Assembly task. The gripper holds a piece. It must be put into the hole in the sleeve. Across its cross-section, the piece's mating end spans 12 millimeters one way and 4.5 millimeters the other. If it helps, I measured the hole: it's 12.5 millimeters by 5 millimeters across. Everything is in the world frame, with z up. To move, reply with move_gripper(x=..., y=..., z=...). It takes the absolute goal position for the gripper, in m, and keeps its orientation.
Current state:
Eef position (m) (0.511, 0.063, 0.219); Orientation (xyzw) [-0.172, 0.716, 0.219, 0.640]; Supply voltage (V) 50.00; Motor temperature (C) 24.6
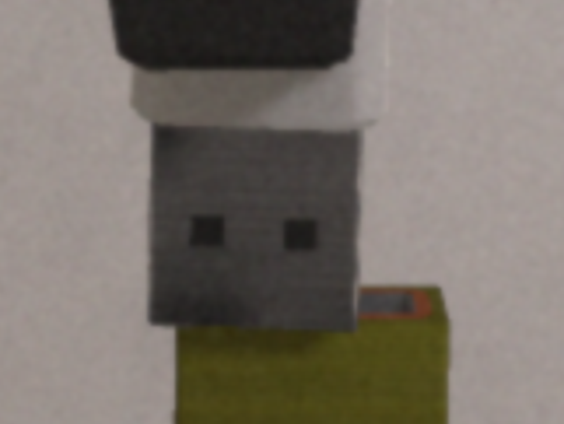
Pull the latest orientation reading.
[-0.172, 0.716, 0.219, 0.640]
